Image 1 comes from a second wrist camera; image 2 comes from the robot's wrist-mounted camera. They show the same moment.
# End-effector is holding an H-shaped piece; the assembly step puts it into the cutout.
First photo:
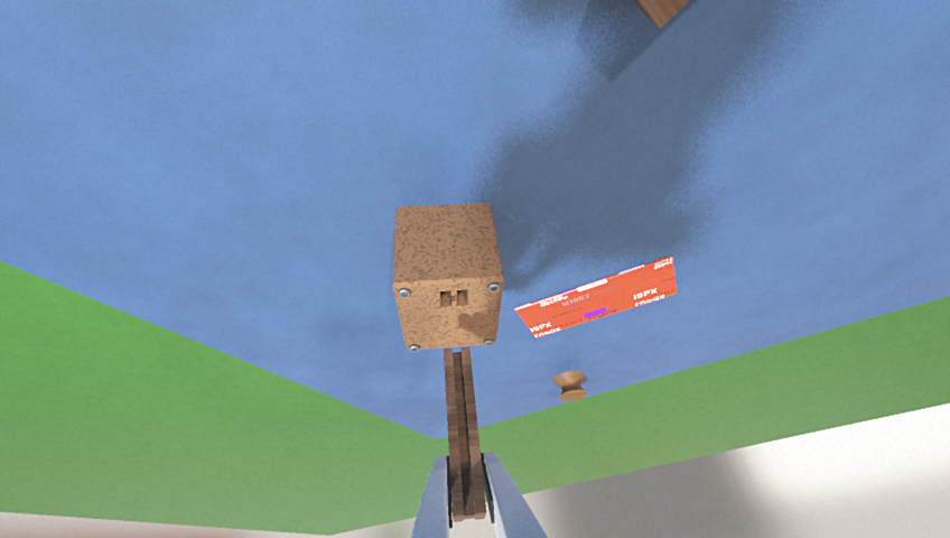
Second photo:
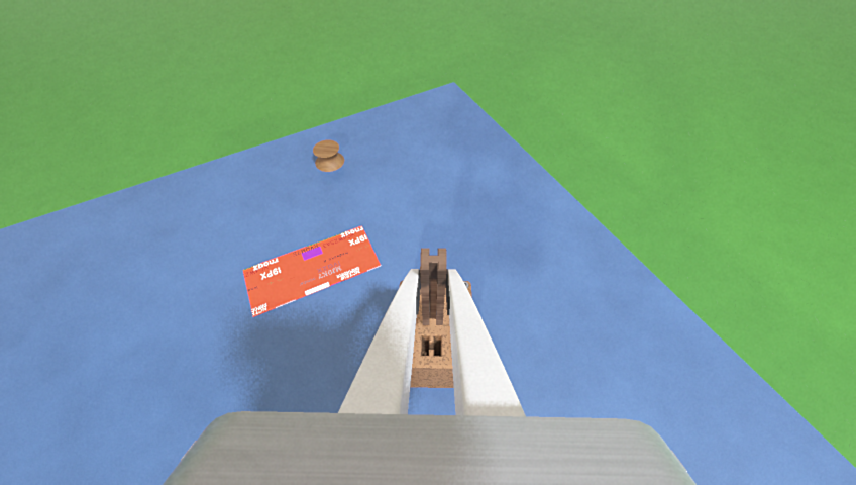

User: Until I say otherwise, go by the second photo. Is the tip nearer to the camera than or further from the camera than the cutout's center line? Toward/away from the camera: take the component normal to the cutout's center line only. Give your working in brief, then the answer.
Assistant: The second photo: tip at (432, 316), cutout at (431, 345)
The first photo: tip at (456, 353), cutout at (454, 299)
Let g be the gap along the axis, d the offset away from the second photo's camera, and s the offset to the right in the second photo
s ≈ 0.7 mm
In the second photo it looks 18.1 mm out along the axis: 0.33 g + 0.94 d = 18.1
In the first photo it looks 26.7 mm out along the axis: 0.82 g + 0.58 d - 0.02 s = 26.7
Solving: g = 25.2 mm, d = 10.4 mm
Answer: Further
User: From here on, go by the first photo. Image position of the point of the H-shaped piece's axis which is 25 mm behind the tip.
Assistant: (460, 403)
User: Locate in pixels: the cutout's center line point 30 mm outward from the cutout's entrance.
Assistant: (458, 351)
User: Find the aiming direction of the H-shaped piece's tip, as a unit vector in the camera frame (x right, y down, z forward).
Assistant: [-0.10, -0.77, 0.63]
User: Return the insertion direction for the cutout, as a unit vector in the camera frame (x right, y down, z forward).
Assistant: [-0.10, -0.77, 0.63]
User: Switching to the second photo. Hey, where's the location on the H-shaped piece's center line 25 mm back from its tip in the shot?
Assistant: (433, 299)
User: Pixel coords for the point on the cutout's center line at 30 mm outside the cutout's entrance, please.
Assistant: (431, 328)
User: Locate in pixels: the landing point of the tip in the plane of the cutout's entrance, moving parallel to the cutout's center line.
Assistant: (432, 330)
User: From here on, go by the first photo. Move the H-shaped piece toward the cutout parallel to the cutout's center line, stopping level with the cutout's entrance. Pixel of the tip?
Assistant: (453, 310)
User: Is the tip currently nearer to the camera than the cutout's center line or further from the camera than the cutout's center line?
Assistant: Further
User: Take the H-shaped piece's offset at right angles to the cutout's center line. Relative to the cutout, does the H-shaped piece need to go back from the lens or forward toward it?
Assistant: Forward toward the lens, 10.3 mm.
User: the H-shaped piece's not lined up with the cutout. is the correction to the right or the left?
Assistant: to the right
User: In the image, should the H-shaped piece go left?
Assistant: No
